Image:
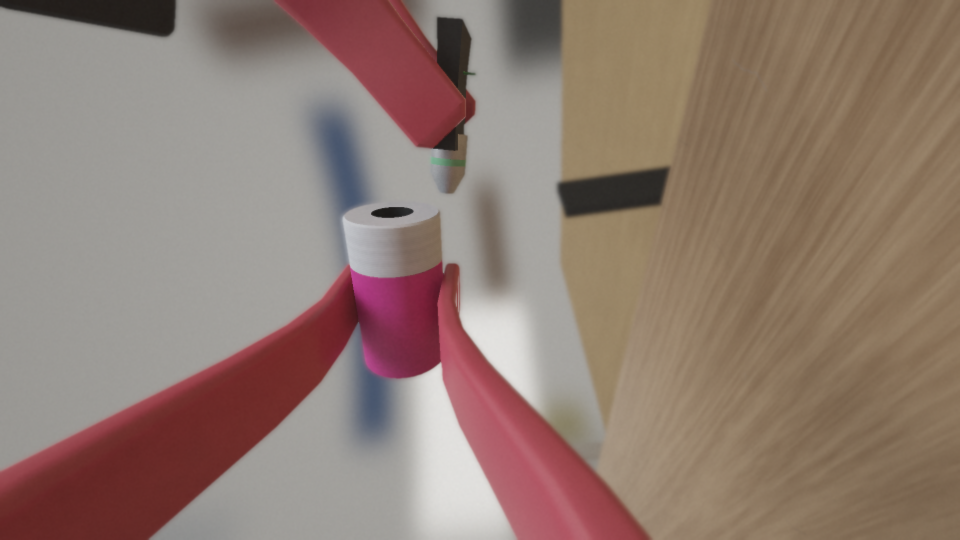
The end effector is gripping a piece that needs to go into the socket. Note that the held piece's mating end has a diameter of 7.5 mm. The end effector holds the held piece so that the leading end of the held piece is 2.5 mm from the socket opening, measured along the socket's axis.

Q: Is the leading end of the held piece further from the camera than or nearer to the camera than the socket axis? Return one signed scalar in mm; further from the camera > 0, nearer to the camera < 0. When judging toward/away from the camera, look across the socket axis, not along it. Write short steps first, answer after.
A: Tip at (446, 192), socket at (392, 212)
Gap along the axis ≈ 2.5 mm
Pushed straight in, it lands at (447, 203)
Its miss has a component of 5.9 px further from the camera
Scale that way ≈ 1.2 px/mm
Offset = 5.9 / 1.2 = 4.9 mm
So: 4.9
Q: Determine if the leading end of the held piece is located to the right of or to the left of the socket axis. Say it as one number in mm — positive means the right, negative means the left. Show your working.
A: Tip at (446, 192), socket at (392, 212)
Gap along the axis ≈ 2.5 mm
Pushed straight in, it lands at (447, 203)
Its miss has a component of 55.1 px to the right
Scale that way ≈ 4.8 px/mm
Offset = 55.1 / 4.8 = 11.5 mm
So: 11.5
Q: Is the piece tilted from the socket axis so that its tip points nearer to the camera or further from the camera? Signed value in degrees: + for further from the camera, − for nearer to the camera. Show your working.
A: If it were straight, the piece would be seen about 78° from end-on
It's seen about 81° from end-on
Its rear end leans 81 - 78 = 3° further from the camera, so its tip points nearer to the camera
So: -3
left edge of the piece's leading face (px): (439, 192)
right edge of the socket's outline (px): (413, 211)
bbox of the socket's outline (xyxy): [370, 206, 413, 217]
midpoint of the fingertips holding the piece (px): (455, 130)
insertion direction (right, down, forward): [0.00, 0.91, 0.41]
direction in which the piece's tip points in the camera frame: [-0.09, 0.93, 0.35]
